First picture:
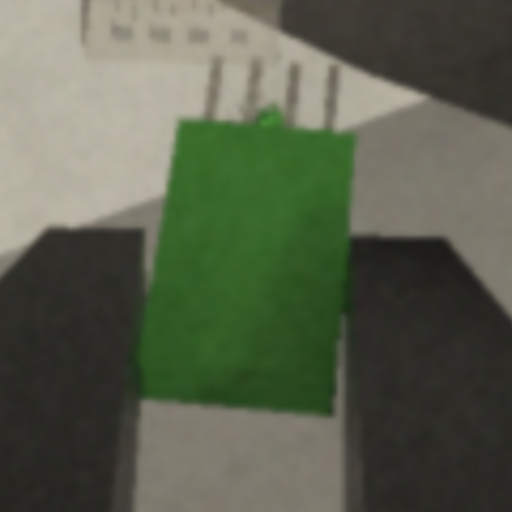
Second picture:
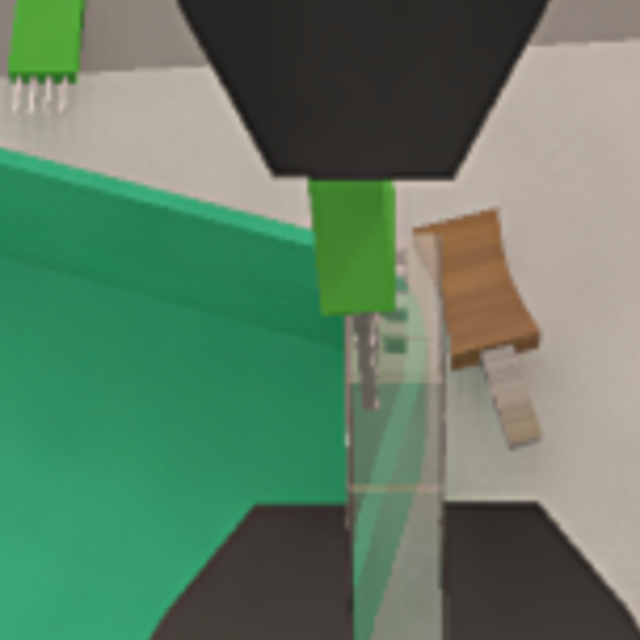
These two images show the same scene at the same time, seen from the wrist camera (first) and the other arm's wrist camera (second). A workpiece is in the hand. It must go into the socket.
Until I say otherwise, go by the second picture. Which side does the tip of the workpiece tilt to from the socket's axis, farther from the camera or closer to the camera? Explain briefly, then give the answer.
Tip at [371, 361]
10 mm back along its center line: [355, 198]
If it were straight, that would be at [368, 206]
The difference has a component of 9.2 px farther from the camera
At about 11.79 px/mm, that's 9.2 / 11.79 = 0.8 mm
Its tail end leans asin(0.8 / 10) = 5° that way, so its tip points closer to the camera
Answer: closer
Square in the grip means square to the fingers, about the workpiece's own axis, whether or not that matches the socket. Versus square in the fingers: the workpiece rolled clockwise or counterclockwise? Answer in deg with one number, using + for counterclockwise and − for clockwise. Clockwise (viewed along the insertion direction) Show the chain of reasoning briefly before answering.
Across its tip, its midline runs from [364, 361] to [378, 360]
Square in the fingers, that would run from [364, 361] to [378, 360]
So it's rolled about 0°
Answer: 0
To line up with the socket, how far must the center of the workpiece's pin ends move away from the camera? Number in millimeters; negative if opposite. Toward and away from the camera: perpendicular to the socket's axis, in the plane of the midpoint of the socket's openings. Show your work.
The second picture: tip at [371, 361], socket at [395, 299]
The first picture: tip at [276, 64], socket at [180, 37]
Let g be the gap along the axis, d the offset away from the second picture's camera, and s the offset to the right in the second picture
s ≈ -1.3 mm
In the second picture it looks -3.2 mm out along the axis: 0.78 g + 0.62 d = -3.2
In the first picture it looks 6.4 mm across the axis (right is positive): -1.0 d - 0.06 s = 6.4
Solving: g = 0.9 mm, d = -6.3 mm
Answer: 6.3
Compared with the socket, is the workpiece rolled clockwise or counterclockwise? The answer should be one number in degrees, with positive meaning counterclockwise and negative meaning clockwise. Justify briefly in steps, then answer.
Across its tip, its midline runs from [364, 361] to [378, 360]
Matched to the socket, that would run from [364, 361] to [378, 360]
So it's rolled about 0°
Answer: 0
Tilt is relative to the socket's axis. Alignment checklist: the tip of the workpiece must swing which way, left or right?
left
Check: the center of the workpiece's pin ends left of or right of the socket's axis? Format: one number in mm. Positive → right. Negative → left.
-1.3
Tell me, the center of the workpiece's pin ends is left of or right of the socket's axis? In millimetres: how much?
left, 1.3 mm
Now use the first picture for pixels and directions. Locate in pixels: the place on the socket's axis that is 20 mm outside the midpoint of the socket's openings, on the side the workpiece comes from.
[163, 269]
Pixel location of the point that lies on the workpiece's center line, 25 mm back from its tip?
[236, 388]
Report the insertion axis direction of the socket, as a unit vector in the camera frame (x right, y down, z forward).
[0.01, -0.57, 0.82]
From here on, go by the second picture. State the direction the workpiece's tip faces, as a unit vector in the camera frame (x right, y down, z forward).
[0.07, 0.88, 0.47]
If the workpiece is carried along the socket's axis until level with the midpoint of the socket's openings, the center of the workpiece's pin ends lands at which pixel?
[371, 375]
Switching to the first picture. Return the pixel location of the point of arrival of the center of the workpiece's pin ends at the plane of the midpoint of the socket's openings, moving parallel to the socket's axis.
[276, 54]
